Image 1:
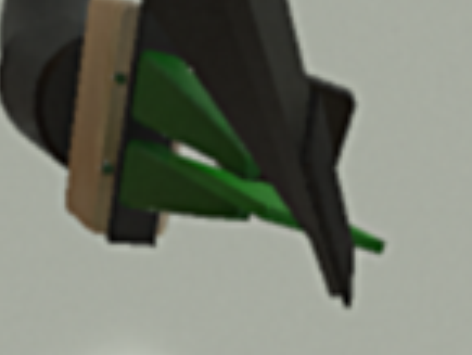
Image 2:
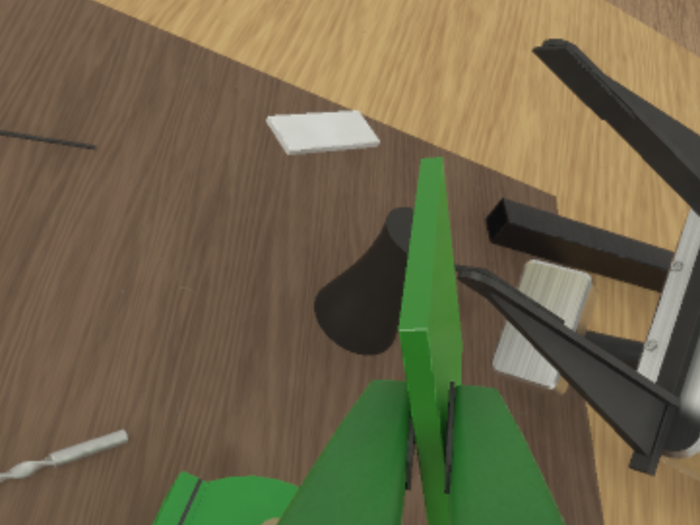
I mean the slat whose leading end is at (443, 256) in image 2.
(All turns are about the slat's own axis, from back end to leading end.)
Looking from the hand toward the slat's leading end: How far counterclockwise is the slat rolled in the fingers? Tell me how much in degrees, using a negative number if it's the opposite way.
8.6

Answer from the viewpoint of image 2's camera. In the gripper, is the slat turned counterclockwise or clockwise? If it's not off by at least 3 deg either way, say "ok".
Counterclockwise

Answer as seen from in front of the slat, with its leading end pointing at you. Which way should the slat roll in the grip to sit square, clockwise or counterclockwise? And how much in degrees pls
Counterclockwise, 8.6 deg
